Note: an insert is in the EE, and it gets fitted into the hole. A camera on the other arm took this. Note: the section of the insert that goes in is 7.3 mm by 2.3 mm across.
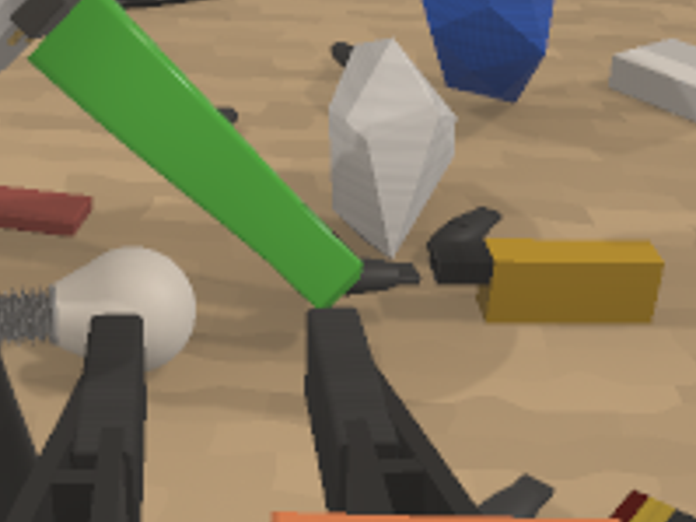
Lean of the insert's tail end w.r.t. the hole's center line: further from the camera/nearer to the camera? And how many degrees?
Hard to tell from this view: probably between 31.0° nearer and 3.0° nearer. I'd look again from closer, or from another side.
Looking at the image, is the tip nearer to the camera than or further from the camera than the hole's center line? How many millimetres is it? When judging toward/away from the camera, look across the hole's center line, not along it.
Can't tell exactly from this view: somewhere between 8.0 mm nearer and 10.0 mm further. A closer look or another angle would help.
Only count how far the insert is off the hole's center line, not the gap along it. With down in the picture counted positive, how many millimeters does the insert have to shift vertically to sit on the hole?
-3.0 mm
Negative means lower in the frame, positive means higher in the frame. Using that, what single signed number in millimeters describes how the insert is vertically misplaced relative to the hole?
-3.0 mm
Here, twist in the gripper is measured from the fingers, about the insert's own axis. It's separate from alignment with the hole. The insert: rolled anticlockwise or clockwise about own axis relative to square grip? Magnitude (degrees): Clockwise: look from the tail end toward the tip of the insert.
Hard to tell from this view: probably between 48.0° clockwise and 6.0° anticlockwise. I'd look again from closer, or from another side.
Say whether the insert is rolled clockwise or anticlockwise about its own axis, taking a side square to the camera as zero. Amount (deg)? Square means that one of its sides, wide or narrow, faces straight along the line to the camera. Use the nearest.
Unclear from this view: probably between 39.0° clockwise and 15.0° anticlockwise. A closer look or another angle would help.
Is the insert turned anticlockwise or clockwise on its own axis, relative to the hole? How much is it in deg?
Can't tell exactly from this view: probably between 17.0° clockwise and 36.0° anticlockwise. A closer look or another angle would help.
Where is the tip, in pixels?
(416, 273)
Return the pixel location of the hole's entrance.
(434, 261)
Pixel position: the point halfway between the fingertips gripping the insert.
(338, 281)
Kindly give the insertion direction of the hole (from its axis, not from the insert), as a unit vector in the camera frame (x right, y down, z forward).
[1.00, 0.02, -0.01]
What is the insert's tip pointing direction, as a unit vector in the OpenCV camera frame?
[0.99, -0.02, 0.13]
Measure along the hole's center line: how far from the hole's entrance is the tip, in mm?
4.9 mm
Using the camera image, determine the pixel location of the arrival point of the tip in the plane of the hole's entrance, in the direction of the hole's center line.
(436, 274)
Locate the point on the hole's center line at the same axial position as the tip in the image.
(414, 261)
